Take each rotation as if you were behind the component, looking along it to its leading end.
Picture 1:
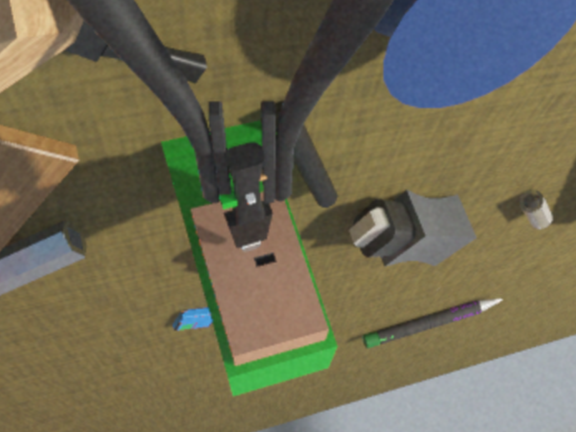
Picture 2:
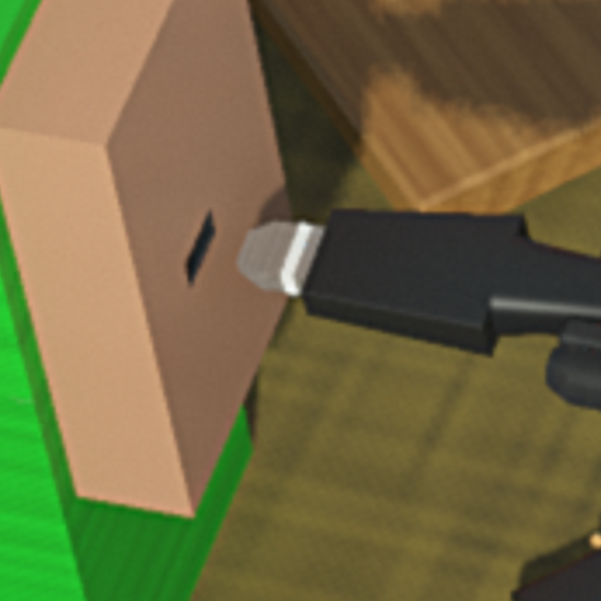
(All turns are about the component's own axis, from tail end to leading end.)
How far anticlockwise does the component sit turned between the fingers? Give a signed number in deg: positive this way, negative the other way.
+16
